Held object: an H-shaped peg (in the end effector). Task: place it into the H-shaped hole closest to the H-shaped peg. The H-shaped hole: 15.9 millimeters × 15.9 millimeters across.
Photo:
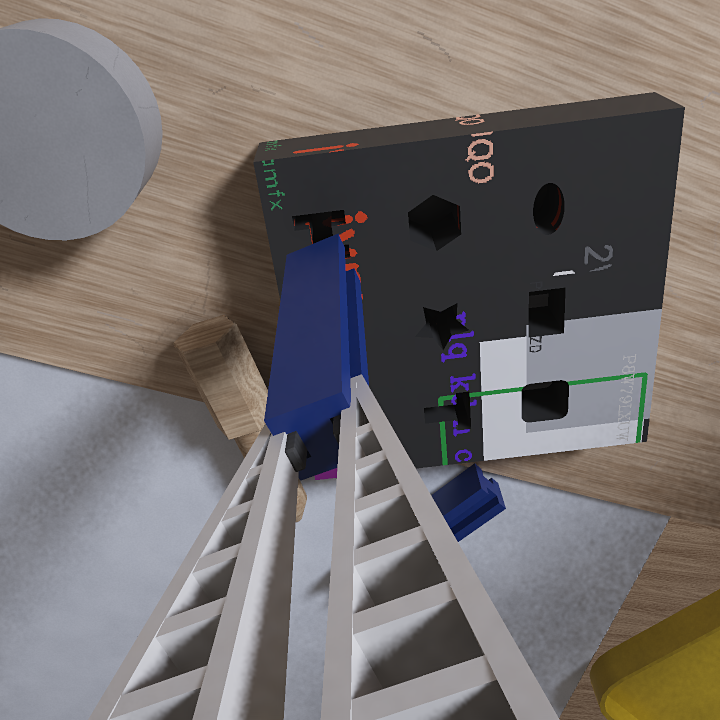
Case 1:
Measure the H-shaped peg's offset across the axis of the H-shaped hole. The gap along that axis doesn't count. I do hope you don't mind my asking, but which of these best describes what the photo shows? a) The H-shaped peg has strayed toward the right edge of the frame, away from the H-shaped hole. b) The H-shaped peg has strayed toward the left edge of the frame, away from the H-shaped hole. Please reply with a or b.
a
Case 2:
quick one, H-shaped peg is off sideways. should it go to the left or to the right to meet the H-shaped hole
to the left
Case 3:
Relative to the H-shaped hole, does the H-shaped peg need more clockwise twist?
Yes.
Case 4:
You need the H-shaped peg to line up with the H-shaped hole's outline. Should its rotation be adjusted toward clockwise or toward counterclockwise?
It should be adjusted toward clockwise.
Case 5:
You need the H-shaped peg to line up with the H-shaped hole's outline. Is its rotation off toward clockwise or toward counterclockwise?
It's off toward counterclockwise.
